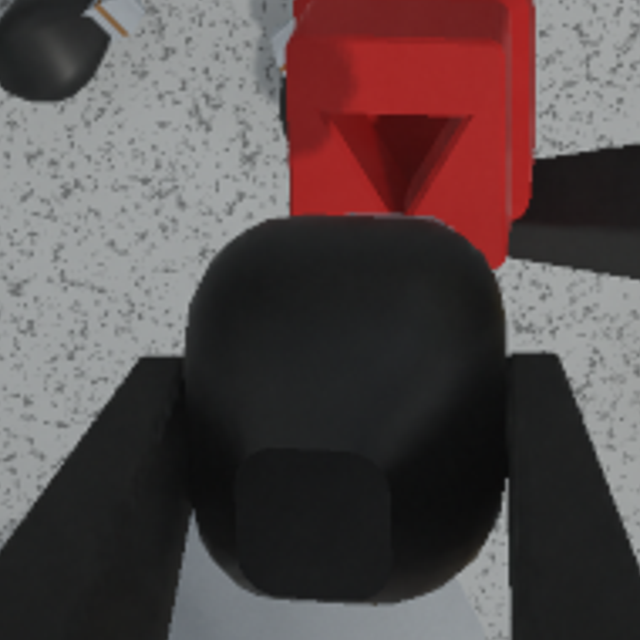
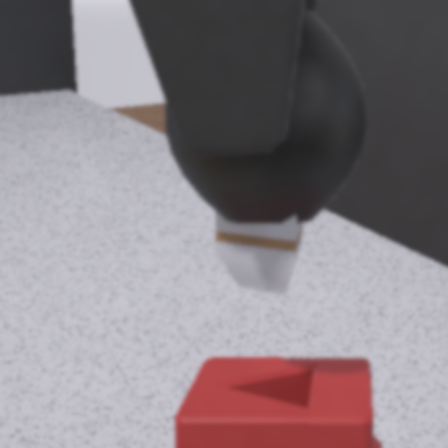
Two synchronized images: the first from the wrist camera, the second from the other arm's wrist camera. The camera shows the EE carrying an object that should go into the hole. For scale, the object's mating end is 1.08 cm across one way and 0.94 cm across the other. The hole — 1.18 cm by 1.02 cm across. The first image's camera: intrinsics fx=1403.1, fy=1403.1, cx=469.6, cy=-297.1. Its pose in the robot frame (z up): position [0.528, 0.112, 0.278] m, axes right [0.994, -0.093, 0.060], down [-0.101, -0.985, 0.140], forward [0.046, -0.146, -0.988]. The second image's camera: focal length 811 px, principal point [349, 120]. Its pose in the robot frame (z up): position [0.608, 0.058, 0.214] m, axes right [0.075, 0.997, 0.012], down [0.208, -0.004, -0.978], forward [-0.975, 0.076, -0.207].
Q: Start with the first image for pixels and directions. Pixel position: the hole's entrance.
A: [395, 155]

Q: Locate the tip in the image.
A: [392, 236]

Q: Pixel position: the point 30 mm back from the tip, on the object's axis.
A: [314, 520]

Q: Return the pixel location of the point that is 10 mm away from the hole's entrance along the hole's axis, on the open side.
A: [376, 215]

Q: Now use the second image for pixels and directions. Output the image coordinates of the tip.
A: [271, 287]

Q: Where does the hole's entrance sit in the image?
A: [280, 384]

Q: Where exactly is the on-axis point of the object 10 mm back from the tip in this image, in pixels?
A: [271, 198]

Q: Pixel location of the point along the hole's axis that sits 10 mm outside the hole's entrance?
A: [280, 297]

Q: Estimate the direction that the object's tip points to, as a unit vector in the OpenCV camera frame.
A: [0.00, 1.00, 0.06]

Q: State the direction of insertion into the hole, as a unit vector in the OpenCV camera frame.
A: [0.00, 1.00, 0.06]

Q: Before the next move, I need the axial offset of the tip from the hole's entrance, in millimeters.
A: 12 mm

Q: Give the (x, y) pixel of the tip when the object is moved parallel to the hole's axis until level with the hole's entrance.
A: [272, 389]

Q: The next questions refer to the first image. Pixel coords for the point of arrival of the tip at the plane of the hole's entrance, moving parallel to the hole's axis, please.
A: [412, 164]

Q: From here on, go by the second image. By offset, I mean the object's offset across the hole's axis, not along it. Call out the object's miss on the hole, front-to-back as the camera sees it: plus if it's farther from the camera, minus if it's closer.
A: -1 mm

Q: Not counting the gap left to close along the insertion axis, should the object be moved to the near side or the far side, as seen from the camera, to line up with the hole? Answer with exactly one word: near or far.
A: far

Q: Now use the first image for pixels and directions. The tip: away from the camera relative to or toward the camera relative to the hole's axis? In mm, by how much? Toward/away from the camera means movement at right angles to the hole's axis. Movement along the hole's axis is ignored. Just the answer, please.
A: 0 mm
